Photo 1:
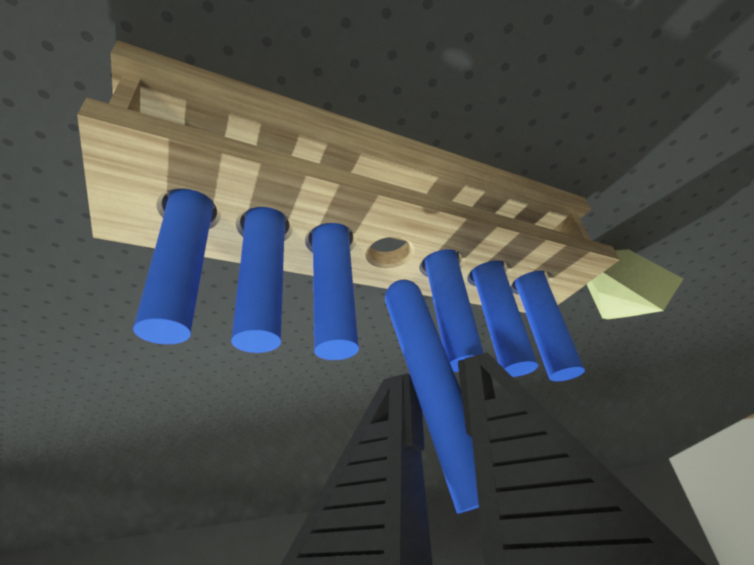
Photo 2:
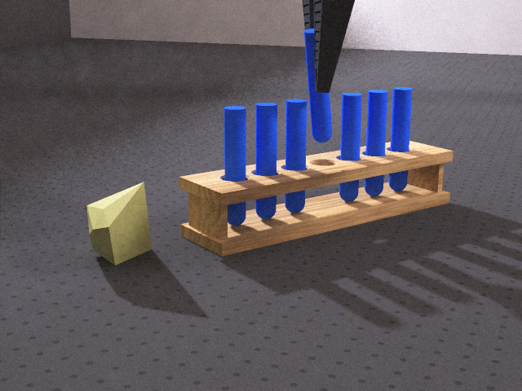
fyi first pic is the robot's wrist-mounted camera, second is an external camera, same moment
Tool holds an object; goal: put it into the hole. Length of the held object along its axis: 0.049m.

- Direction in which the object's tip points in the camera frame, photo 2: [0.10, 0.91, 0.40]
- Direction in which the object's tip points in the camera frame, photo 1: [-0.27, -0.80, 0.54]
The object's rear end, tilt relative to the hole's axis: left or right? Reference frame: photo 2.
Left
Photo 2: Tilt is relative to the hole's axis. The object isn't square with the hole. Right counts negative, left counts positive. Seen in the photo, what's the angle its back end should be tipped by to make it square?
-5°
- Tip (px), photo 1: (398,283)
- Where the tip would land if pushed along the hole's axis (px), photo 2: (322,162)
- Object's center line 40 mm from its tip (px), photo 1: (461,453)
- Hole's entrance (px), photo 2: (323,162)
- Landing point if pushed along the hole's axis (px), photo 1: (393,253)
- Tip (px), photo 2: (322,142)
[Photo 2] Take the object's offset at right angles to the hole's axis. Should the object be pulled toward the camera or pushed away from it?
pushed
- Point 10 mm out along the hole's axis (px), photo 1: (394,285)
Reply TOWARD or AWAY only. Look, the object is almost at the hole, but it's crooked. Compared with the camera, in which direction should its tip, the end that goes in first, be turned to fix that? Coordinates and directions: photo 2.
TOWARD
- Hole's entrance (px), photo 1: (389,253)
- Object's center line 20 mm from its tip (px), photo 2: (319,98)
